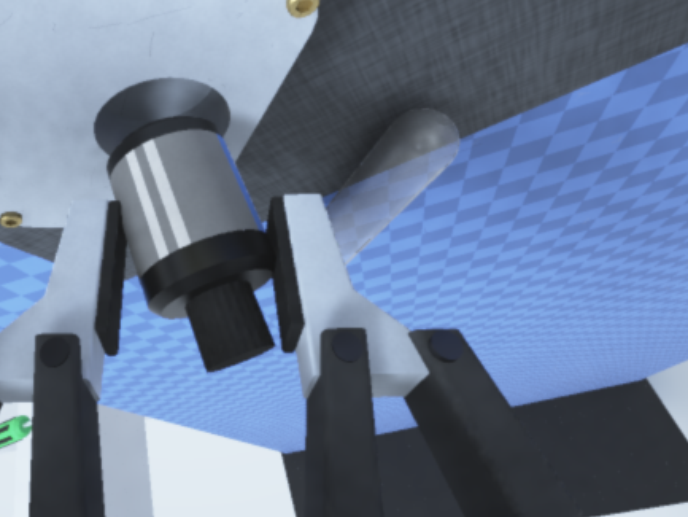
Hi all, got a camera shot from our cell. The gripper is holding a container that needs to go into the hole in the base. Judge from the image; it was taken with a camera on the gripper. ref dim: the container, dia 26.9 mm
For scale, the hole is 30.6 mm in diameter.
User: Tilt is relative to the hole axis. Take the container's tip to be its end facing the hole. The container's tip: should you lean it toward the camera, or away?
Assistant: away

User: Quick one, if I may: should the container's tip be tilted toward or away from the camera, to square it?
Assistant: Away

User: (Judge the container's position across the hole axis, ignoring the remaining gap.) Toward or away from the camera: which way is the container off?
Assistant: Away from the camera

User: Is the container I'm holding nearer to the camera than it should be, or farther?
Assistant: It's farther than it should be.

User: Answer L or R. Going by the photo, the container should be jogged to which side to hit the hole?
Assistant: R

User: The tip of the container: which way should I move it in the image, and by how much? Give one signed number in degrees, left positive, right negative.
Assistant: -10°

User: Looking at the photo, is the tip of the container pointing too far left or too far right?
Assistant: It's pointing too far left.
